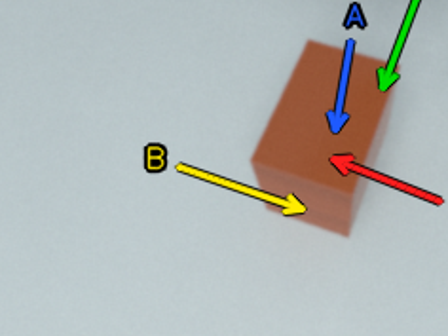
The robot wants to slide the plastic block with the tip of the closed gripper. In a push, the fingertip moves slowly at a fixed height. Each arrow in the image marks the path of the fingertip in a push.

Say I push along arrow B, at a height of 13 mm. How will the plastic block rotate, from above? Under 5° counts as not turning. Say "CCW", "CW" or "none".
CCW
